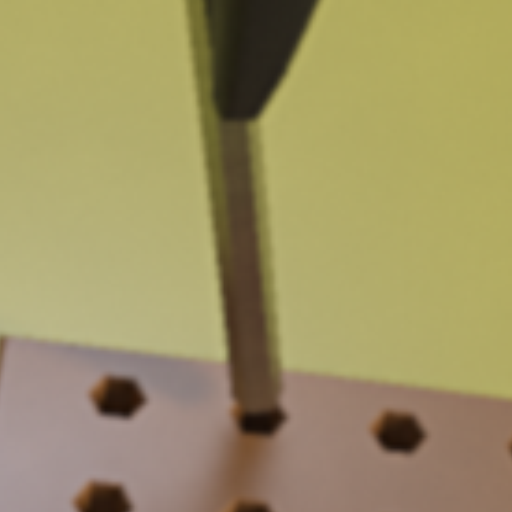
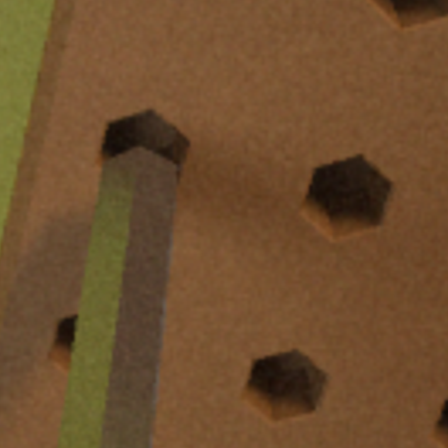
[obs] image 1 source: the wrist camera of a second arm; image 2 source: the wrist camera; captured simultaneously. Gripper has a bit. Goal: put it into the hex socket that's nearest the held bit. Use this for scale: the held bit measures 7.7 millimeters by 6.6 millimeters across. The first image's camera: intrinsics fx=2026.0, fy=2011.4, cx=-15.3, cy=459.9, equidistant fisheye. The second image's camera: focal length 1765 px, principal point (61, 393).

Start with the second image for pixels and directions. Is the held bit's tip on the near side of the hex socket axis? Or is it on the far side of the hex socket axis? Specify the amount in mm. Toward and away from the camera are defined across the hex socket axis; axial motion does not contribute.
0.6 mm to the far side

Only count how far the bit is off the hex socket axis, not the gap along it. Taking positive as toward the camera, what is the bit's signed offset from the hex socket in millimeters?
-0.6 mm

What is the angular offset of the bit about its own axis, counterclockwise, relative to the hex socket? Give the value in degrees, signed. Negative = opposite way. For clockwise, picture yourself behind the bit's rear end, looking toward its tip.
13

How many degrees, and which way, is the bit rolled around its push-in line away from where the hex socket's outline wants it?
13° counterclockwise.

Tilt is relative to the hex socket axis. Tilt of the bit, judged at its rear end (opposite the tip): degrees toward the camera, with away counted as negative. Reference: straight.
-10°

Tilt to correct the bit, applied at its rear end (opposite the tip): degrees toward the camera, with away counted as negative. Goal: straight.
10°

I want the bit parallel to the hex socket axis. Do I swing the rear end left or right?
Right

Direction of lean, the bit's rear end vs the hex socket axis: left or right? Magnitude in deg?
5° left
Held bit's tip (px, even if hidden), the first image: (257, 396)
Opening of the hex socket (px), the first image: (258, 414)
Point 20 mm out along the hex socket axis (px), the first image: (275, 326)
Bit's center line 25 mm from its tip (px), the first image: (245, 274)
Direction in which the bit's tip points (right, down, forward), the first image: [0.16, 0.63, 0.76]
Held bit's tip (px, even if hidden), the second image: (140, 179)
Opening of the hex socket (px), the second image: (141, 154)
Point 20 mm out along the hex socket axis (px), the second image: (143, 253)
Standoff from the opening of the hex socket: 4.1 mm
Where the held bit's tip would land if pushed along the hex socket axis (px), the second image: (139, 160)
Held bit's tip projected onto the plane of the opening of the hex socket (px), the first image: (254, 413)
